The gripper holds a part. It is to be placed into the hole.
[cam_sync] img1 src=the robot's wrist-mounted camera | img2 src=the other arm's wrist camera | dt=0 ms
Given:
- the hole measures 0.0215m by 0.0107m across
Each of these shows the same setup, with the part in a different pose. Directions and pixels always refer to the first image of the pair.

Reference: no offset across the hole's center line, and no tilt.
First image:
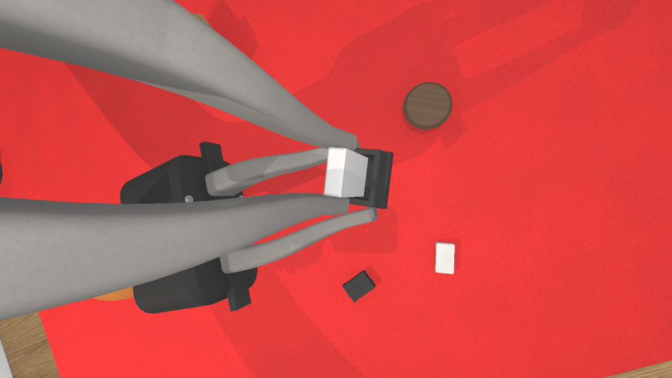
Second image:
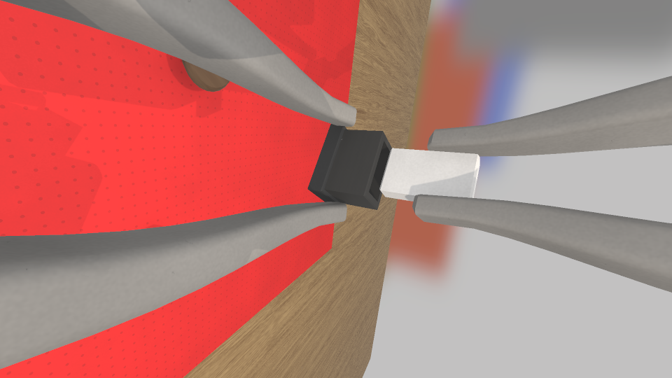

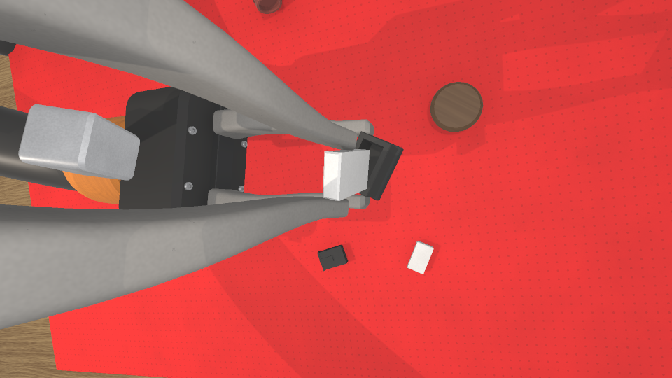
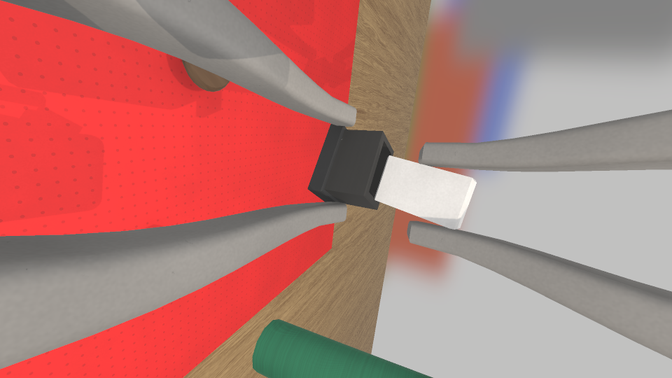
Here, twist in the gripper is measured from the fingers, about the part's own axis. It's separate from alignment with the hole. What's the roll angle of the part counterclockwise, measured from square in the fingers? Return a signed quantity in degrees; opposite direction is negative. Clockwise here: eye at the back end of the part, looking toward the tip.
0
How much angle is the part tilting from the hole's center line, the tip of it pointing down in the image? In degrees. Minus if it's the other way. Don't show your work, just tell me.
-11
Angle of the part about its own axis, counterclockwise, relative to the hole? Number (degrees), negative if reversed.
19
